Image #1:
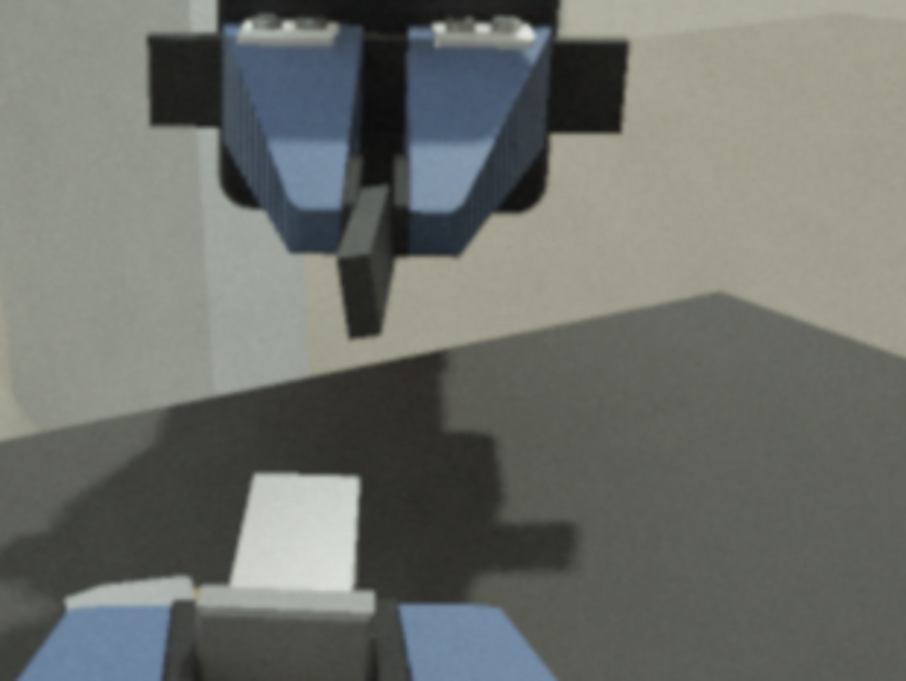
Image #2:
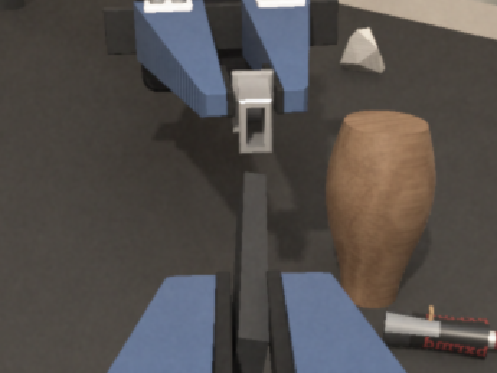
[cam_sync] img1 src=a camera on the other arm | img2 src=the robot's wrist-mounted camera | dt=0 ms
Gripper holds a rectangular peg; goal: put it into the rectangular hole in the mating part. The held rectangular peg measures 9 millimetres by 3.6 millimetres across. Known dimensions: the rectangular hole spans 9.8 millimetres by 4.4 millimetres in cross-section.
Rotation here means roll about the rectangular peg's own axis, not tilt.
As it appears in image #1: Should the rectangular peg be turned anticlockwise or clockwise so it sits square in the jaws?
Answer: Clockwise

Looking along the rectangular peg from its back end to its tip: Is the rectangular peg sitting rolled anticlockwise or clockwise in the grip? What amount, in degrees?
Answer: 10 degrees clockwise

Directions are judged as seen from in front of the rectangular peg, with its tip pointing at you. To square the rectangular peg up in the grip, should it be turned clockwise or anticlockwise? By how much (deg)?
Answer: 10 degrees clockwise

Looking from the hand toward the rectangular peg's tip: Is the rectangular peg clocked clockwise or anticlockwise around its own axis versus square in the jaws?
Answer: Clockwise
